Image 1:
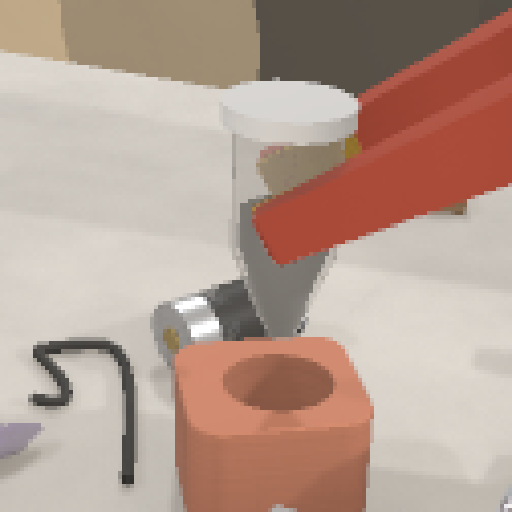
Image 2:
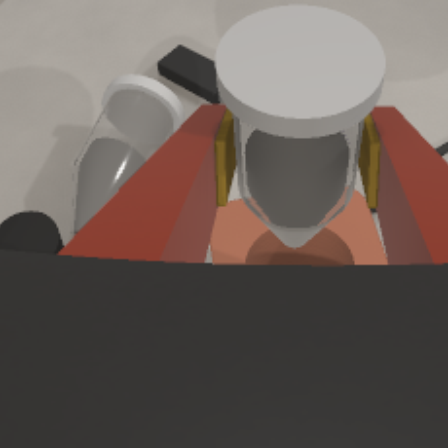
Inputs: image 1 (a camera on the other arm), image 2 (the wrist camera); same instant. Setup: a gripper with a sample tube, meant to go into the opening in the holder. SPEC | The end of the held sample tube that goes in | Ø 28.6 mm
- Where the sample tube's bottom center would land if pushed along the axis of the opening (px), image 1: [278, 384]
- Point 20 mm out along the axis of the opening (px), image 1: [281, 320]
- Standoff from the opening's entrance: 16.1 mm
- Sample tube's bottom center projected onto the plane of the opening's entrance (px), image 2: [293, 266]
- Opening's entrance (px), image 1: [278, 381]
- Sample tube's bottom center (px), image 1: [280, 335]
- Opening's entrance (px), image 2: [299, 266]
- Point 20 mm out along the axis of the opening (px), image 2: [301, 229]
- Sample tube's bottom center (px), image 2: [294, 236]
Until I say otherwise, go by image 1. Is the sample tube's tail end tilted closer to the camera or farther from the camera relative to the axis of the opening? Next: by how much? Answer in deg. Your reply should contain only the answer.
Farther, 0.5°
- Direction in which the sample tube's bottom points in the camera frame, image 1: [-0.07, 0.83, 0.55]
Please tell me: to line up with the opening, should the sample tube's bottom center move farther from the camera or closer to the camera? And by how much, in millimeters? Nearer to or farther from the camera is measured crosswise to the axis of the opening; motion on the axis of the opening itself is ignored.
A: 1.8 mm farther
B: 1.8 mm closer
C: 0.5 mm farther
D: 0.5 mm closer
A
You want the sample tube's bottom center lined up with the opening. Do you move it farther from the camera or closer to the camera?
Farther
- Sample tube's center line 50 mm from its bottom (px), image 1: [287, 162]
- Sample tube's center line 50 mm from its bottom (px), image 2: [298, 111]
